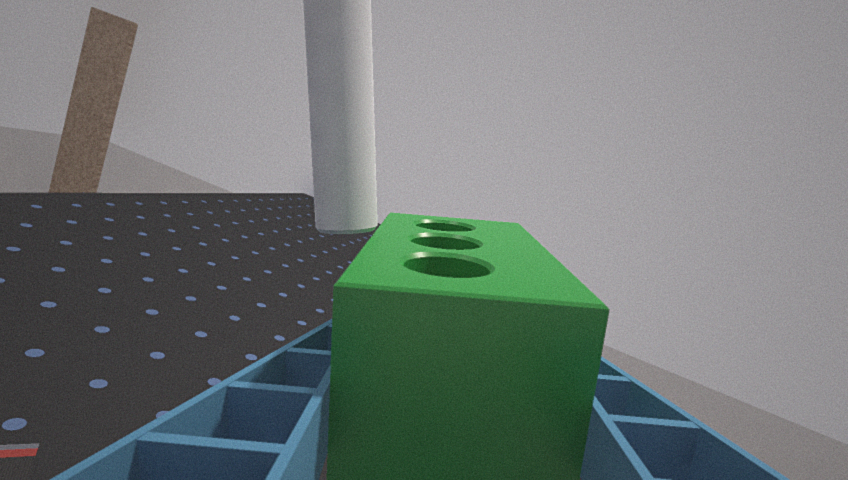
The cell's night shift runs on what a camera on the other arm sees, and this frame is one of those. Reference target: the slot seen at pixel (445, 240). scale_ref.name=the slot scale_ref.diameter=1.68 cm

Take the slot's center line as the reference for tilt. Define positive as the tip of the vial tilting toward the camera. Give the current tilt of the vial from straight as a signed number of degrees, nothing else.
2

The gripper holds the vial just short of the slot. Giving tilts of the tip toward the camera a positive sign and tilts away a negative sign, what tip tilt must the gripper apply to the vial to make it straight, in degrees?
-2°

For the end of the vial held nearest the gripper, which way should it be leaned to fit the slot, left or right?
right

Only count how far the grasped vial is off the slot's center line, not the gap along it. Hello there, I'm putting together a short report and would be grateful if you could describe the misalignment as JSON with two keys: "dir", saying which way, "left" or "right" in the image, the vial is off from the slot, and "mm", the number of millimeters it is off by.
{"dir": "left", "mm": 24}

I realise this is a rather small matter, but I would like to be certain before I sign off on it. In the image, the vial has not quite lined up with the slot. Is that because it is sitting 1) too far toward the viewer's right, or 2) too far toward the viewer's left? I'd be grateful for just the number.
2
